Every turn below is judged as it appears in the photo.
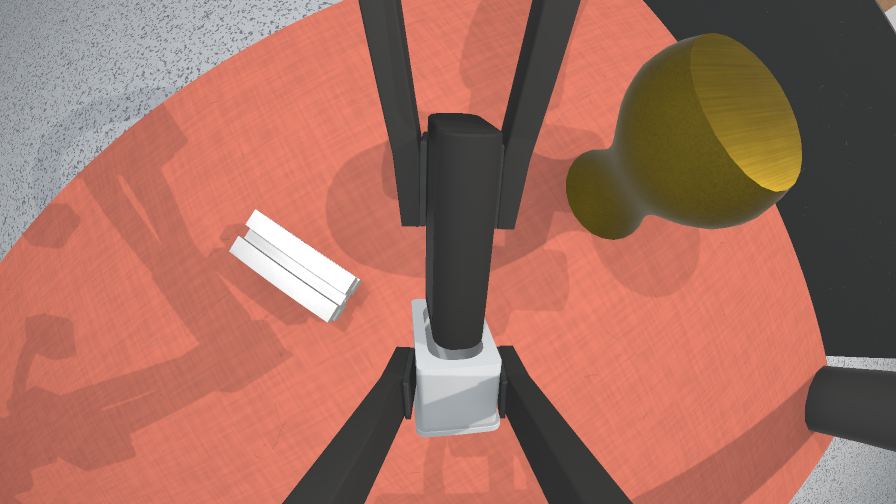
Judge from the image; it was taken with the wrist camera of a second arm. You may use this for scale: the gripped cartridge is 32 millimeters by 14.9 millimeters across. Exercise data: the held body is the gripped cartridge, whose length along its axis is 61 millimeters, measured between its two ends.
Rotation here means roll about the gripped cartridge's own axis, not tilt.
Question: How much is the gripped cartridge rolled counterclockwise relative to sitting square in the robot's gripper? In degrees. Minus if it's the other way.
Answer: 8
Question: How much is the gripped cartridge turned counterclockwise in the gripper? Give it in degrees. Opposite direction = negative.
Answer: 8
